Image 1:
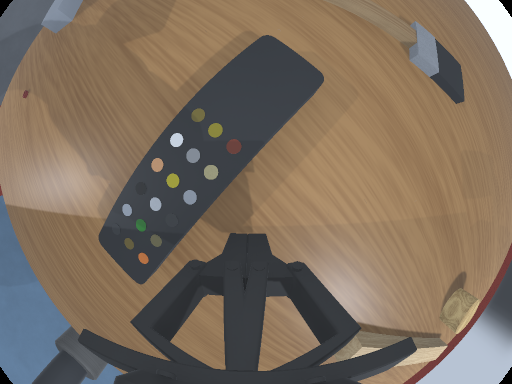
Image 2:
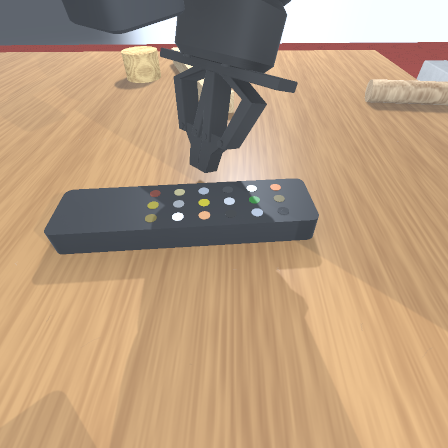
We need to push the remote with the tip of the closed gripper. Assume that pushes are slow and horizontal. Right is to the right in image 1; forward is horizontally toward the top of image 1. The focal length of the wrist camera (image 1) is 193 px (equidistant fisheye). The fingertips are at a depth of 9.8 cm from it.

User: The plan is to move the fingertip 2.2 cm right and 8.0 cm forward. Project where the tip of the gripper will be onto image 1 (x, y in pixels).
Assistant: (291, 90)

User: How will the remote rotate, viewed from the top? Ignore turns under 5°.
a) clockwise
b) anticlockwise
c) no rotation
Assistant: b
